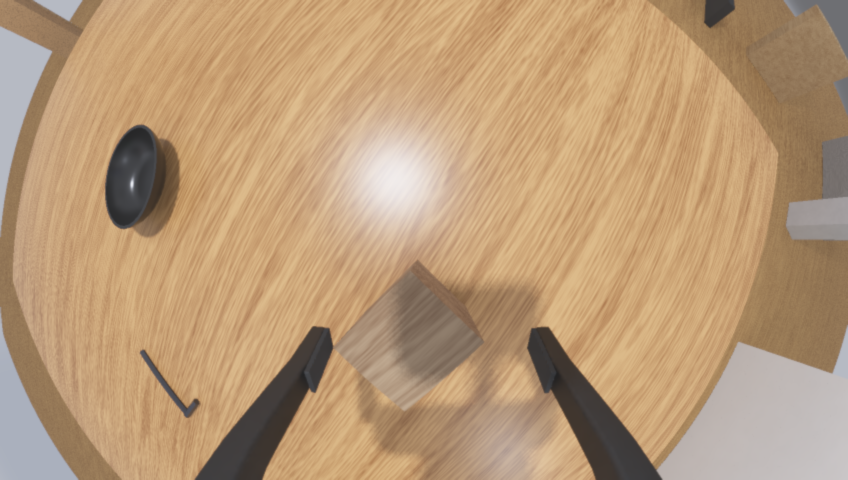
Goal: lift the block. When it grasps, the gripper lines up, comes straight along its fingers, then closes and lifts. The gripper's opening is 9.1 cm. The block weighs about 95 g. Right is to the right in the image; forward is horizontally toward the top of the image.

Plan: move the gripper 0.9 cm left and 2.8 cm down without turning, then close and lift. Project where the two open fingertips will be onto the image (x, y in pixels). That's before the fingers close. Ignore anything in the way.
(333, 321) and (498, 323)

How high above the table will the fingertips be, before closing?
3.7 cm

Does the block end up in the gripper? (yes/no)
yes

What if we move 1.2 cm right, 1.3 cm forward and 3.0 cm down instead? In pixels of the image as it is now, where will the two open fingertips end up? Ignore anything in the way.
(369, 299) and (534, 297)

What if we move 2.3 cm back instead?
(335, 382) and (524, 382)

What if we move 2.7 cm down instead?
(347, 322) and (513, 322)

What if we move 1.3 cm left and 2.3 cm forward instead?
(303, 287) and (504, 289)
